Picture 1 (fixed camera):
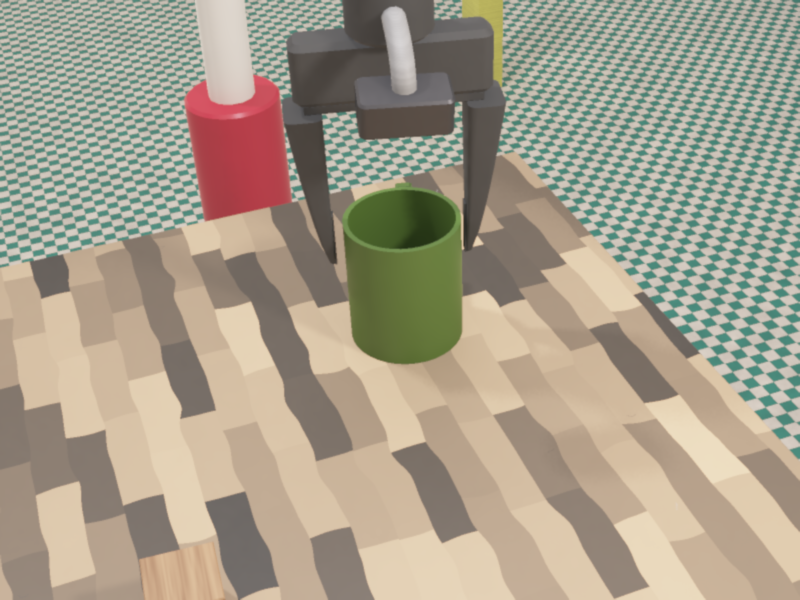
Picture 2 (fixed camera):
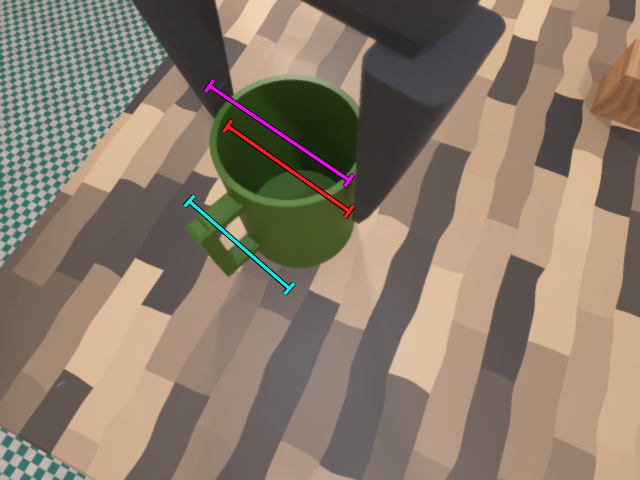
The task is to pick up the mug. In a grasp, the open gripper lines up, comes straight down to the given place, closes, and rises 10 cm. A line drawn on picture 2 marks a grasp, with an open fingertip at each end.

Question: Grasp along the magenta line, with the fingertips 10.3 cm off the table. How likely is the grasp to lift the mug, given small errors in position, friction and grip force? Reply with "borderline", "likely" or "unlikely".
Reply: unlikely
